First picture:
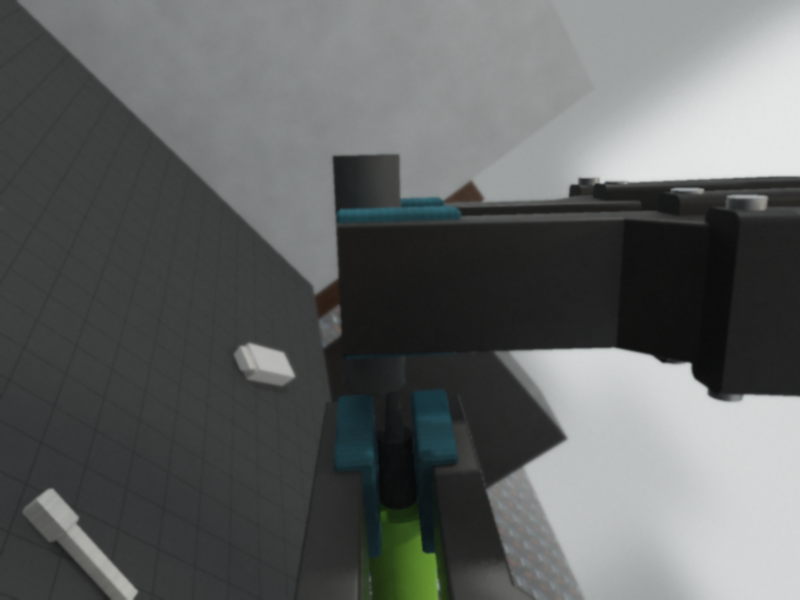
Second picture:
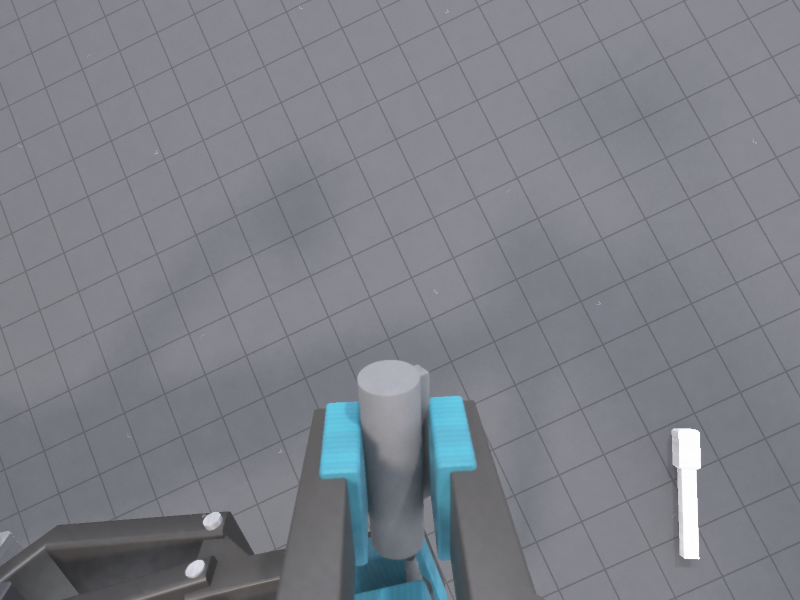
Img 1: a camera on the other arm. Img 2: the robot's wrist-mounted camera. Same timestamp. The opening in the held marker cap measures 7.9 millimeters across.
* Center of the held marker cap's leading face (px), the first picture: [374, 384]
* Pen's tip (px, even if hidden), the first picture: [391, 388]
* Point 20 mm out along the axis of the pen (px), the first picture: [384, 285]
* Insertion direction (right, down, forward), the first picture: [0.05, 0.94, 0.34]
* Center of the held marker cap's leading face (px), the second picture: [397, 538]
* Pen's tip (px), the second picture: [410, 556]
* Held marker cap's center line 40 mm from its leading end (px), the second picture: [388, 377]
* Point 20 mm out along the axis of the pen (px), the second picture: [395, 481]
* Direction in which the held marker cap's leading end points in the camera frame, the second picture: [0.04, 0.88, 0.47]
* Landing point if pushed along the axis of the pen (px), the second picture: [399, 546]
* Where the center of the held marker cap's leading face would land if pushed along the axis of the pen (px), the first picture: [375, 395]
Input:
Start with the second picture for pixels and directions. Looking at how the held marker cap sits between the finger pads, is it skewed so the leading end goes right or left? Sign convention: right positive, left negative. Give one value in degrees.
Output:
0
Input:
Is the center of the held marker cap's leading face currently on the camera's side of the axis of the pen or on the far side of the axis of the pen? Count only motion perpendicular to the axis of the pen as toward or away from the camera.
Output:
Far side
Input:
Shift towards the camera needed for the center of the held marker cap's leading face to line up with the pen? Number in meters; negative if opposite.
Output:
0.0033
